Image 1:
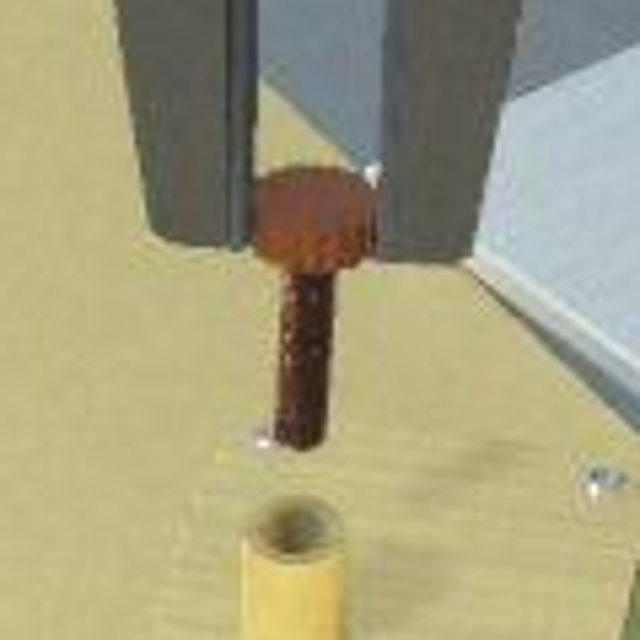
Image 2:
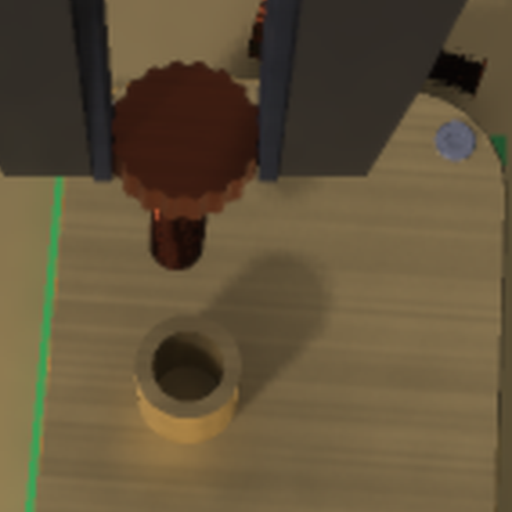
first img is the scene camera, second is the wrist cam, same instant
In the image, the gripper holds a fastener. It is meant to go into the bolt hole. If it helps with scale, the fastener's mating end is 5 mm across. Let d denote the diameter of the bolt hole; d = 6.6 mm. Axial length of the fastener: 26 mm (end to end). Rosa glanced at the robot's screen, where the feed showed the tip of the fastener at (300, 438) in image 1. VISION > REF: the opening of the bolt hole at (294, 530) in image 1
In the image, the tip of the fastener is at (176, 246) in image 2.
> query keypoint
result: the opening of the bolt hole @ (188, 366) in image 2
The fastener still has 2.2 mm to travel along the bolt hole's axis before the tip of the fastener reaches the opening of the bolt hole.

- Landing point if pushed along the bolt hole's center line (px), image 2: (176, 253)
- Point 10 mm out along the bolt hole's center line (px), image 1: (295, 445)
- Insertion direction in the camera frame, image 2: [0.00, 0.25, 0.97]
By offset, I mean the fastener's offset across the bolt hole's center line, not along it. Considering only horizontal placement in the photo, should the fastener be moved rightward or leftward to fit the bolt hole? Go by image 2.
It should be moved rightward.
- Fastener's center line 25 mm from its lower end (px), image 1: (314, 204)
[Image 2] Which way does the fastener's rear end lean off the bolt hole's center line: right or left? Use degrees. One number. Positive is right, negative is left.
2
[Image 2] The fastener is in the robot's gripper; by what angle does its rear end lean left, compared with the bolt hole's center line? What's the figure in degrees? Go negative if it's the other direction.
-2
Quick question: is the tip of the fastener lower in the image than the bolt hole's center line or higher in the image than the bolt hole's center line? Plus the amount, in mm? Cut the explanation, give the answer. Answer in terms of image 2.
Higher, 11 mm
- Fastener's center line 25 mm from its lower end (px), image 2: (185, 133)
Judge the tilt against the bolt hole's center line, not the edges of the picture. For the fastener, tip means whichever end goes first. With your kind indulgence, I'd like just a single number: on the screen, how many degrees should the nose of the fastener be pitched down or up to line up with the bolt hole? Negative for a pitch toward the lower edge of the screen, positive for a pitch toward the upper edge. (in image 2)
+5°
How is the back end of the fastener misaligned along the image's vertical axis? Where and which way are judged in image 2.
Tilted up
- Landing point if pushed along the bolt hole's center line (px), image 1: (299, 456)
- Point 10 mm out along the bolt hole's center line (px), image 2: (188, 341)
